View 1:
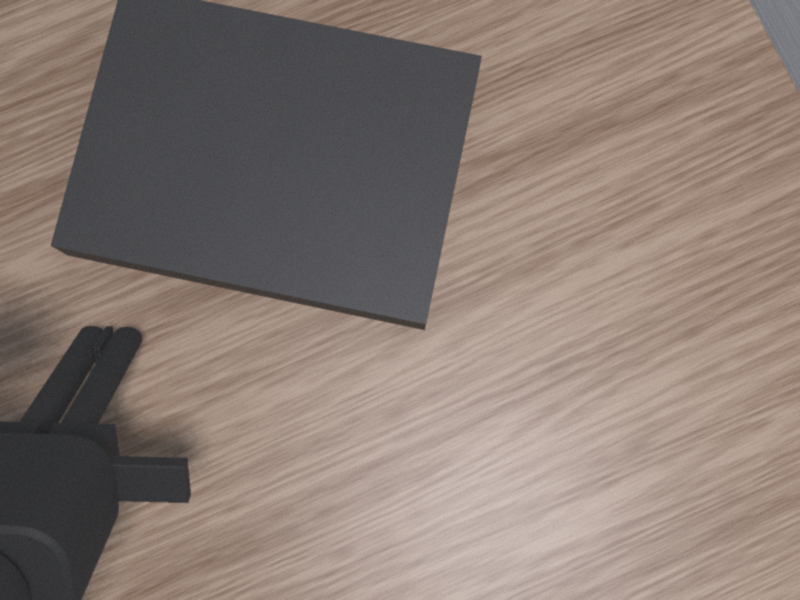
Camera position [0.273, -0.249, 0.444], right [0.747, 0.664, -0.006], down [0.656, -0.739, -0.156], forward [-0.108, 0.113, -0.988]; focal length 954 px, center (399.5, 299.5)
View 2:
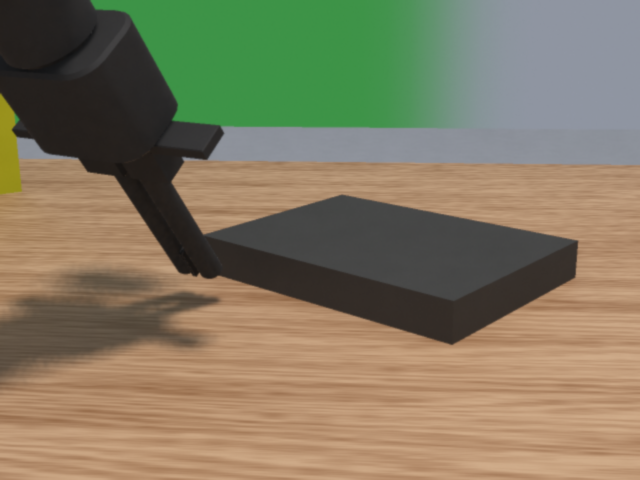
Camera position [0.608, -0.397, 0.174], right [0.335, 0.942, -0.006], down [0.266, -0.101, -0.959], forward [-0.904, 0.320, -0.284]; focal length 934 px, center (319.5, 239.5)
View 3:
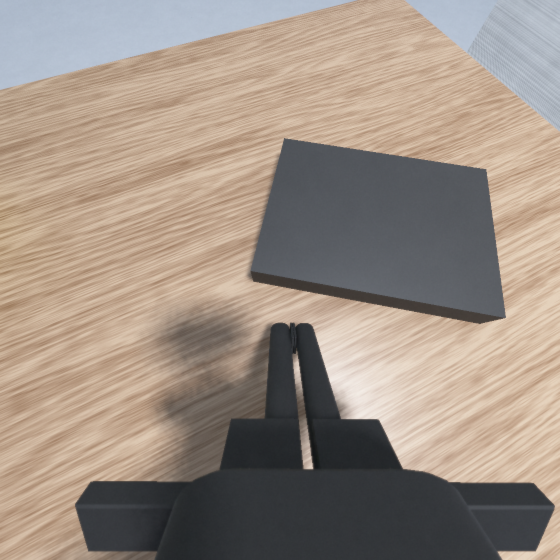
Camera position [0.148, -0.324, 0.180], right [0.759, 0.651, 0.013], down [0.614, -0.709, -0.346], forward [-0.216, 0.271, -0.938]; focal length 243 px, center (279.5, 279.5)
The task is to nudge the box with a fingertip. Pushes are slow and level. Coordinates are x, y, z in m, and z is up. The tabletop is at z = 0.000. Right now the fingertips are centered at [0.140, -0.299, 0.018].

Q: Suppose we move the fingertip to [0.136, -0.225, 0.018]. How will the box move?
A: It slides along with almost no turn.

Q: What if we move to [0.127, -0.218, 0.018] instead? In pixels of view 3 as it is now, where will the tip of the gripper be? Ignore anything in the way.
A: [346, 237]

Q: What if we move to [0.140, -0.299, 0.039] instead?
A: [294, 324]
